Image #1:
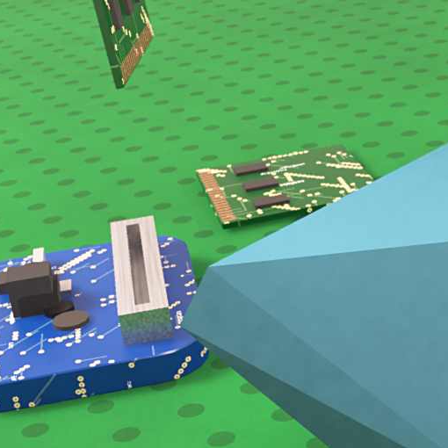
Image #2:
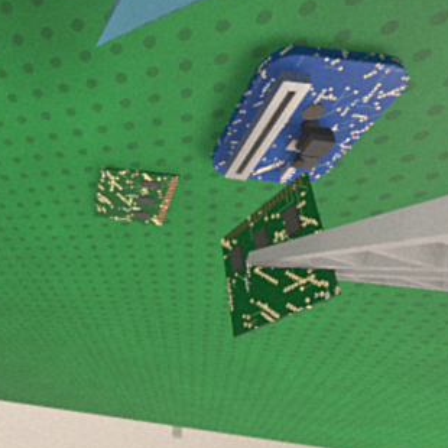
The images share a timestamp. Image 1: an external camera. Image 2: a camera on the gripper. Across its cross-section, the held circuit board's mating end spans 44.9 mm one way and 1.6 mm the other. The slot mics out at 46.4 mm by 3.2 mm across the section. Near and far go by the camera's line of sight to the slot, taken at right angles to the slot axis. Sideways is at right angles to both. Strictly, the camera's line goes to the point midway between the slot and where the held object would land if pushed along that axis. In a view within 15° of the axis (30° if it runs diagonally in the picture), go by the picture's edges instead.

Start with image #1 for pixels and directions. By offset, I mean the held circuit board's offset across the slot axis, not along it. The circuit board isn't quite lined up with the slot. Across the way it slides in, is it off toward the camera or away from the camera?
toward
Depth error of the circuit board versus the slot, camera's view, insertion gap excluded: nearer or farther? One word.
nearer
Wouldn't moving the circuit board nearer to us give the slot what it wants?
No
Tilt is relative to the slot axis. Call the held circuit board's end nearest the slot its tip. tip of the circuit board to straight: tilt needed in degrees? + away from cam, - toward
+3°
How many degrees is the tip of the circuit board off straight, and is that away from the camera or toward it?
3°, toward the camera
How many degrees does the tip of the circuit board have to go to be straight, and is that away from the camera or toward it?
3°, away from the camera
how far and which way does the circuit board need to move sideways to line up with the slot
7.3 mm left
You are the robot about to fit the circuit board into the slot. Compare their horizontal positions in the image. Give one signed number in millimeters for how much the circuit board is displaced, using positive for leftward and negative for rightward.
-7.3 mm
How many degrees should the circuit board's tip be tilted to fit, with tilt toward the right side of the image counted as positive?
-5°
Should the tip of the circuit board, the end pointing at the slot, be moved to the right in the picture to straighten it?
No
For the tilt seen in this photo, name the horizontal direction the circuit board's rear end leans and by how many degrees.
Left, 5°
